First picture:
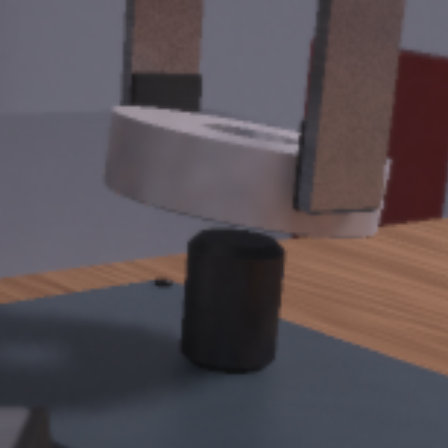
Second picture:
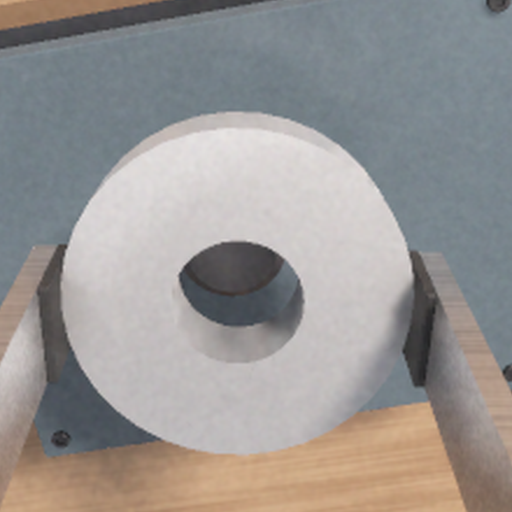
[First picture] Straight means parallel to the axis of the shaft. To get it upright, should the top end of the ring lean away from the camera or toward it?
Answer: toward

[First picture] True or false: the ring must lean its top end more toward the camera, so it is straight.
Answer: True

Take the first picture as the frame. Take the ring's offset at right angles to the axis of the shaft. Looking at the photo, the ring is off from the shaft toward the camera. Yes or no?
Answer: Yes

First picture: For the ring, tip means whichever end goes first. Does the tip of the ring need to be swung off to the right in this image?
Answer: Yes.

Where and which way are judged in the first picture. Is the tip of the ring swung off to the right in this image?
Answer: No.
